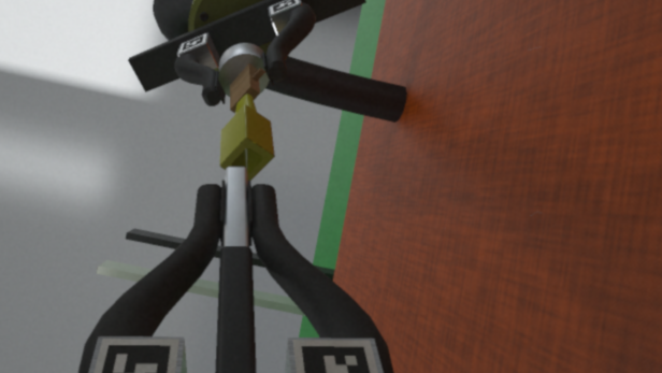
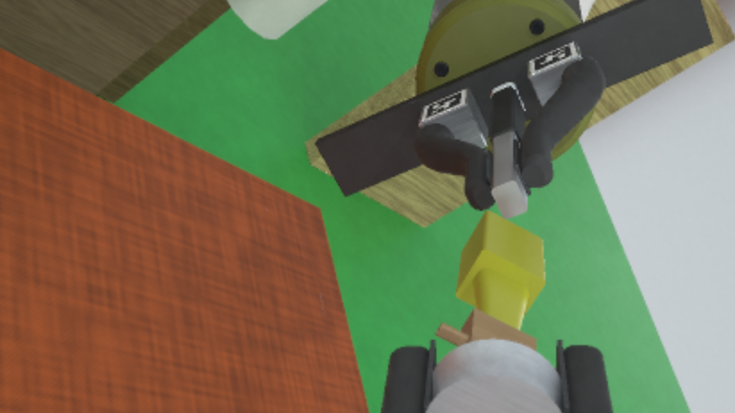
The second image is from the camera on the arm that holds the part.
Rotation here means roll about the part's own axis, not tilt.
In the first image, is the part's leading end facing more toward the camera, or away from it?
Toward

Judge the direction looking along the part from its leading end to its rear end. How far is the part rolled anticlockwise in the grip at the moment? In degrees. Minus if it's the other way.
30
